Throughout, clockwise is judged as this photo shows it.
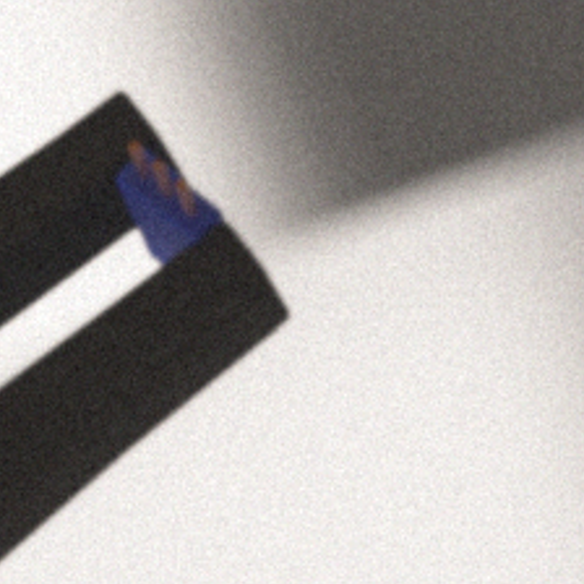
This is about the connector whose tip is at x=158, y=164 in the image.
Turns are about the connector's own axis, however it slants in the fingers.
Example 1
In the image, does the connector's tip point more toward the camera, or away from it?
toward
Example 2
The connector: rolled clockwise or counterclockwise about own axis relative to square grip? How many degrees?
counterclockwise, 14 degrees
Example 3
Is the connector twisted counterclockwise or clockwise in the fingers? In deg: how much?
counterclockwise, 14 degrees
